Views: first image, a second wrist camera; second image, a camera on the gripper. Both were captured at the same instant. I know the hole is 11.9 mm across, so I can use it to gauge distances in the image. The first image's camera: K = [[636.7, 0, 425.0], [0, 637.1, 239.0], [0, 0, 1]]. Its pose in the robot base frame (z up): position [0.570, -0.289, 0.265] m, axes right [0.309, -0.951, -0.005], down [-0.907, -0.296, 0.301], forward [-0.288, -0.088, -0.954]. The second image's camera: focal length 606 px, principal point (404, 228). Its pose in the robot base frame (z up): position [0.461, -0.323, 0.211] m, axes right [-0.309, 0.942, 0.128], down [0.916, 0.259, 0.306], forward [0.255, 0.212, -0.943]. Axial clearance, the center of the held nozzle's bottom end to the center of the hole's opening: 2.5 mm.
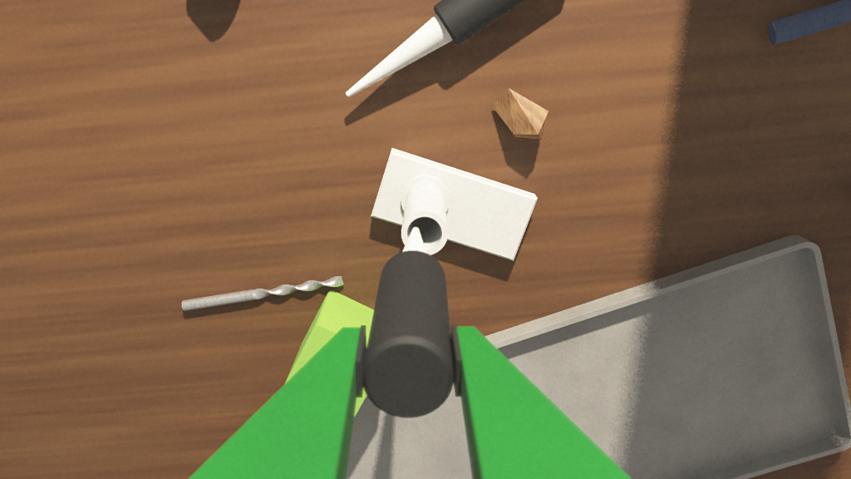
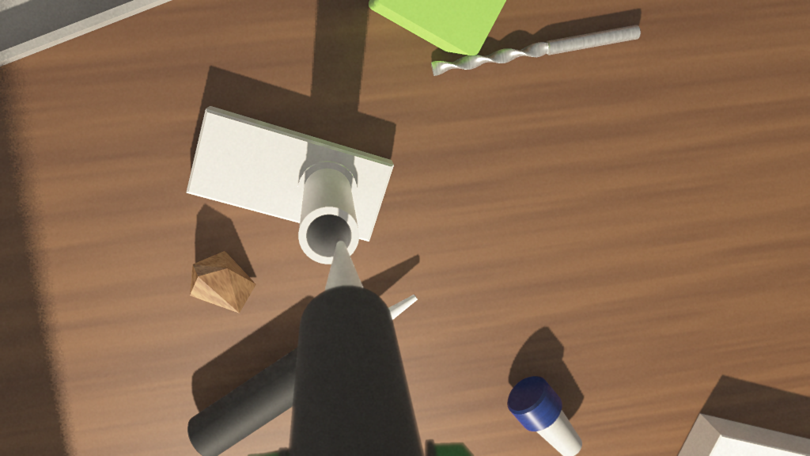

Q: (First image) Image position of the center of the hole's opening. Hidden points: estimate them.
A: (424, 233)

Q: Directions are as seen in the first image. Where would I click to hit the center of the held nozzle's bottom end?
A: (415, 230)

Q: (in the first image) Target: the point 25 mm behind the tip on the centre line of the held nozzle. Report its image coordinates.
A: (414, 254)

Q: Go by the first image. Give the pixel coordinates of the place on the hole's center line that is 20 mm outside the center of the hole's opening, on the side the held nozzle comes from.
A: (424, 252)

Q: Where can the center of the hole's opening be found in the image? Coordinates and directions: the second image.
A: (329, 235)

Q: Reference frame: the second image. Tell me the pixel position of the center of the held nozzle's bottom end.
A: (340, 245)

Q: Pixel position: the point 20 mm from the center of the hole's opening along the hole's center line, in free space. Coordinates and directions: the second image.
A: (329, 263)

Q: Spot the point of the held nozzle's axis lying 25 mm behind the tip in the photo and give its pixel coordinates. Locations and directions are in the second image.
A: (343, 282)

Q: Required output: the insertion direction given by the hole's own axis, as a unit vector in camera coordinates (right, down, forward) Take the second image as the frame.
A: [-0.13, -0.31, 0.94]

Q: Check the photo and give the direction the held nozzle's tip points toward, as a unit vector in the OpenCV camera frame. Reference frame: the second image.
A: [-0.12, -0.31, 0.94]

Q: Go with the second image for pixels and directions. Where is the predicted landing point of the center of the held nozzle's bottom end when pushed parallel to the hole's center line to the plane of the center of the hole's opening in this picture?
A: (340, 242)

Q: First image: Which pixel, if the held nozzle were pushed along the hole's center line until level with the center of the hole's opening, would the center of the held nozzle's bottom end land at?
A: (415, 228)

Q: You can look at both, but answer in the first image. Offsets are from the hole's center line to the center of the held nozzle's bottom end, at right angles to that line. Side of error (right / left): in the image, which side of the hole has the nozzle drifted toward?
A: Left

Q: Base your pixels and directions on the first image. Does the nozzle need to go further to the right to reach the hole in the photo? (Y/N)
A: Y

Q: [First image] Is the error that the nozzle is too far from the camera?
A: No

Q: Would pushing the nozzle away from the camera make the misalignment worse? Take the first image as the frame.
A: No

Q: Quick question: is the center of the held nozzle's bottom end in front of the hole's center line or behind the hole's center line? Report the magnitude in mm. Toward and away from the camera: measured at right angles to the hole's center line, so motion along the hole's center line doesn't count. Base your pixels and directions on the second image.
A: 1.9 mm behind
